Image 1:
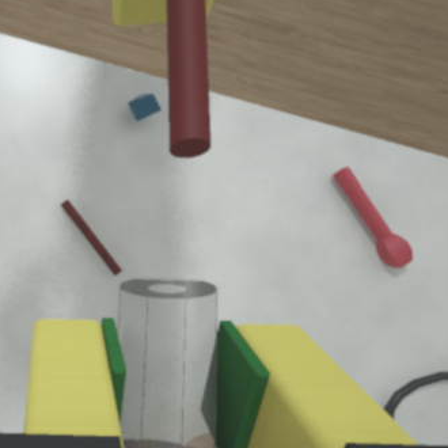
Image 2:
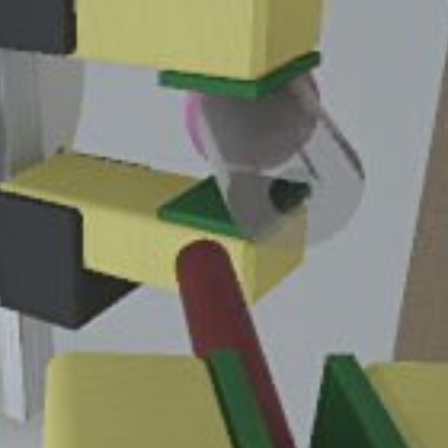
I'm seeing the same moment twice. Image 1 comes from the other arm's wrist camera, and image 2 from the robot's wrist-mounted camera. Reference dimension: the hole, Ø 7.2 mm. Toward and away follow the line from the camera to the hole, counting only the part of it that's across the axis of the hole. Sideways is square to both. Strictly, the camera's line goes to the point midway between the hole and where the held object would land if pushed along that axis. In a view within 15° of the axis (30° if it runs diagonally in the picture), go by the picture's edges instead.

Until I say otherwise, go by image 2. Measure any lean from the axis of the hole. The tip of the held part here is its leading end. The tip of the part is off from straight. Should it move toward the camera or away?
toward
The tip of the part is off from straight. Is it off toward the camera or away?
away
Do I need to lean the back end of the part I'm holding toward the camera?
No.
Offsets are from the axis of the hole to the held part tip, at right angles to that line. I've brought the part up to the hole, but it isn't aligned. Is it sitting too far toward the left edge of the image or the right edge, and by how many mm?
The left edge, 13.8 mm
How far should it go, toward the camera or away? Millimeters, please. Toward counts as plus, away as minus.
-7.0 mm
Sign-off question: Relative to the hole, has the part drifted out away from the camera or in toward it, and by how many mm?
In toward the camera, 7.0 mm
